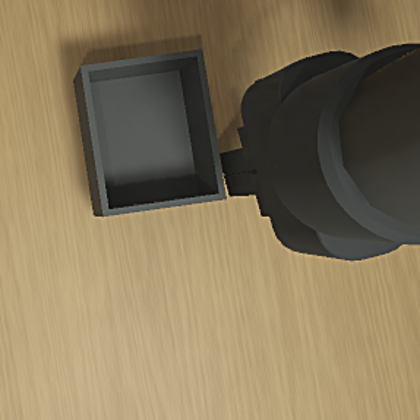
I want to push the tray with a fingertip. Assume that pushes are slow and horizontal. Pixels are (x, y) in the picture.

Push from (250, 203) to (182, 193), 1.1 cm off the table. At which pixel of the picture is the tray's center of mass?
(143, 137)

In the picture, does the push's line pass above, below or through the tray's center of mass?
Below it

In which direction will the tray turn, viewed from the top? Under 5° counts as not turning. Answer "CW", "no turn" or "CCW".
CW
